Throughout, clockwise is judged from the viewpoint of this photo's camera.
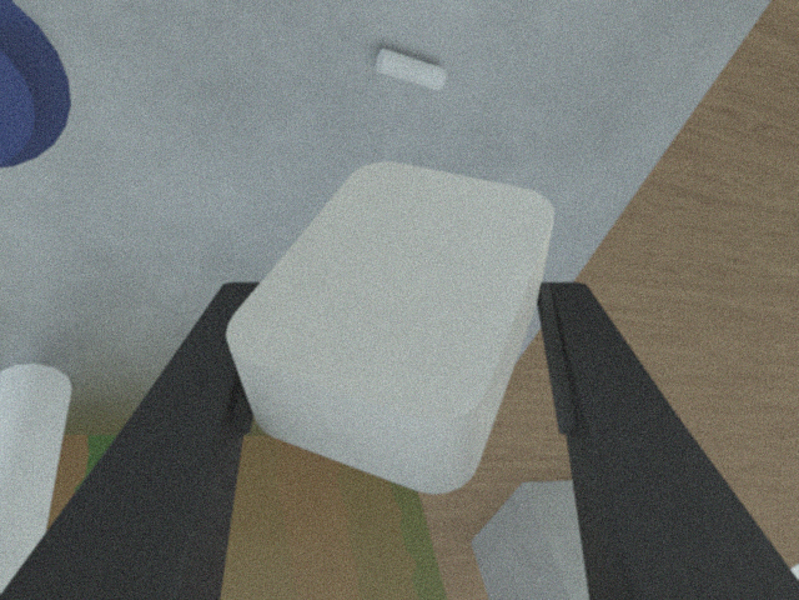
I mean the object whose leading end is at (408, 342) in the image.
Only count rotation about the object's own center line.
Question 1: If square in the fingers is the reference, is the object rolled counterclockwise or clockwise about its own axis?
Clockwise
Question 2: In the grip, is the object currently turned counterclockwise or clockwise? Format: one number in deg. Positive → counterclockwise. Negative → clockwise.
-23
